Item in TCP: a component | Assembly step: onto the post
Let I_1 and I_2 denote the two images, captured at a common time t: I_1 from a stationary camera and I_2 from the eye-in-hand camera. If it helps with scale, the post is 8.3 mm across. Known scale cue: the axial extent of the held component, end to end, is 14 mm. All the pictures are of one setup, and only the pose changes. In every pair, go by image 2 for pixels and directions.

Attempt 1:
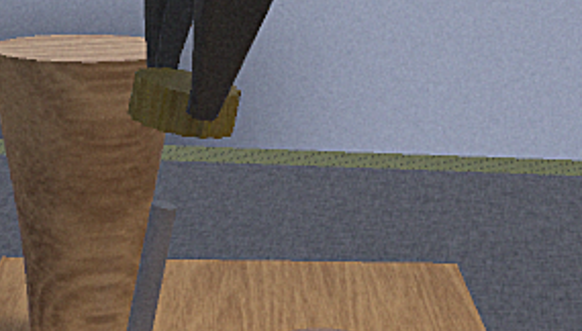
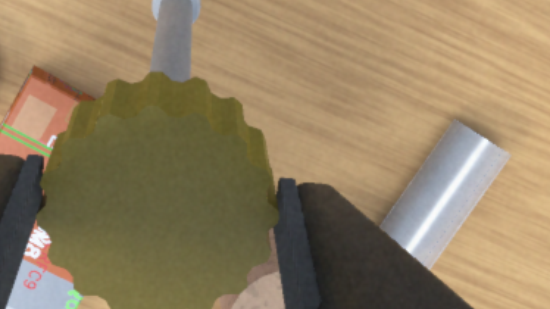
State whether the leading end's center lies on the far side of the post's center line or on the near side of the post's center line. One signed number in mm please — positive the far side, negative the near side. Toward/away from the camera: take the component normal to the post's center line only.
0.0

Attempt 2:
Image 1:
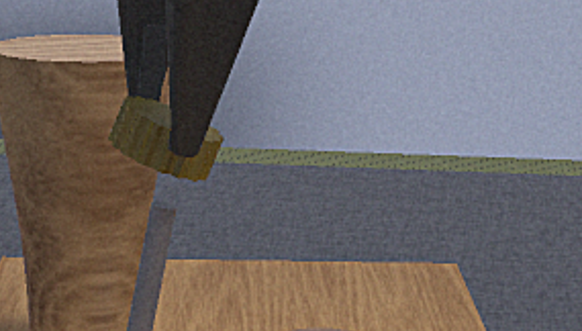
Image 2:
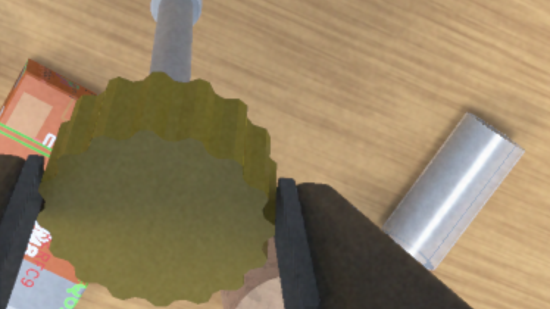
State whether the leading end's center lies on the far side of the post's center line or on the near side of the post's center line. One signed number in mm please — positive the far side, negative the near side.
-4.9

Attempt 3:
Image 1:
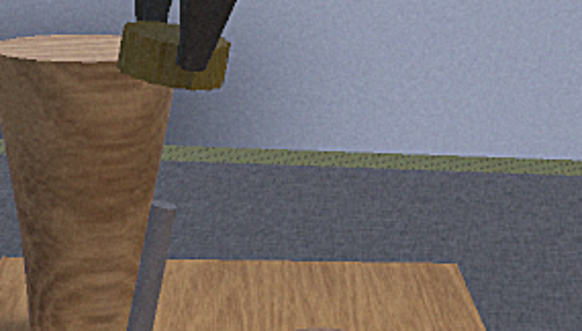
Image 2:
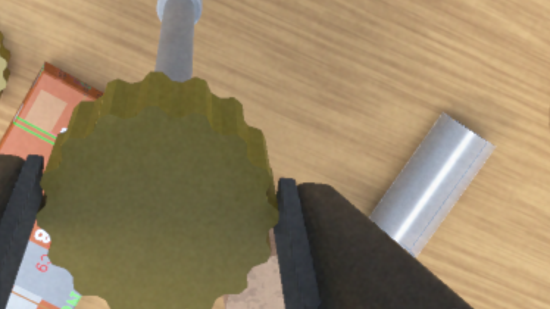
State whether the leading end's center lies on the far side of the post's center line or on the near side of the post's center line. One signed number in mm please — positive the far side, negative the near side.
-6.6

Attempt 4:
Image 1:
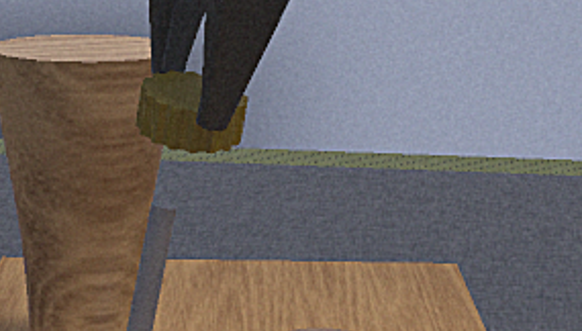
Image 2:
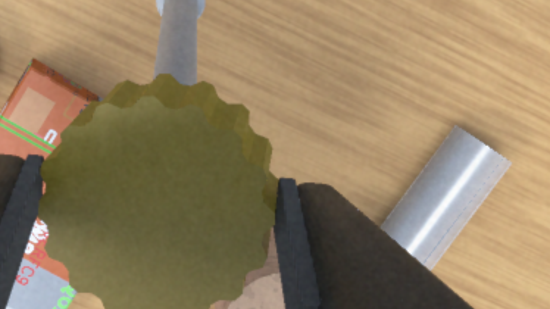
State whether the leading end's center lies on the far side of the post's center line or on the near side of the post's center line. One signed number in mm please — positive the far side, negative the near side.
3.5

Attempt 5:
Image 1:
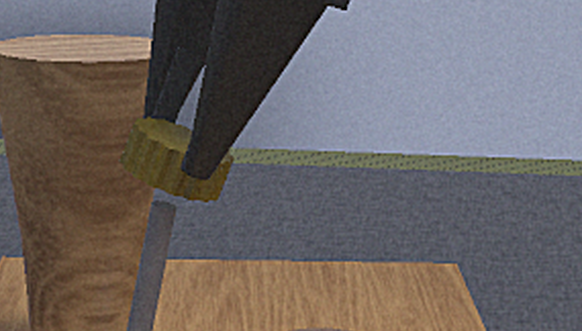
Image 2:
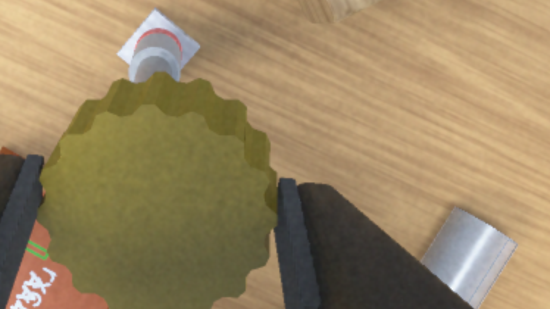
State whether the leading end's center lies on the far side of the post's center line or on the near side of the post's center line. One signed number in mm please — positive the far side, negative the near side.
1.6

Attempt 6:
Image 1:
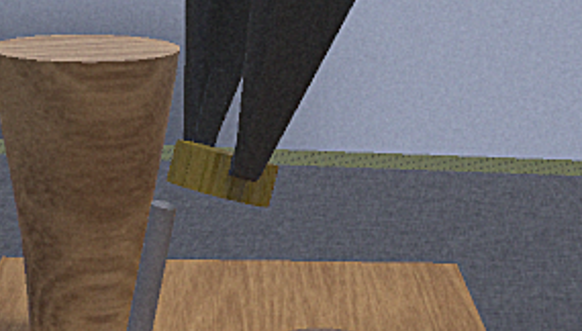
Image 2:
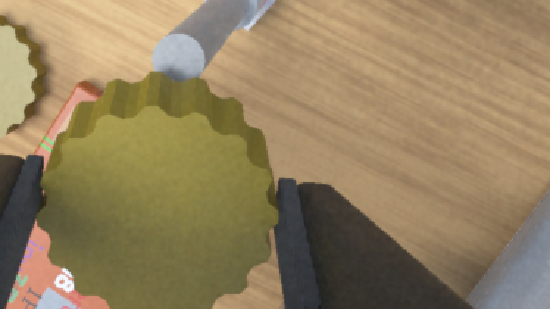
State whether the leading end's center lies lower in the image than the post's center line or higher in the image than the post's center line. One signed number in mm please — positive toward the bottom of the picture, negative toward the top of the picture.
17.1
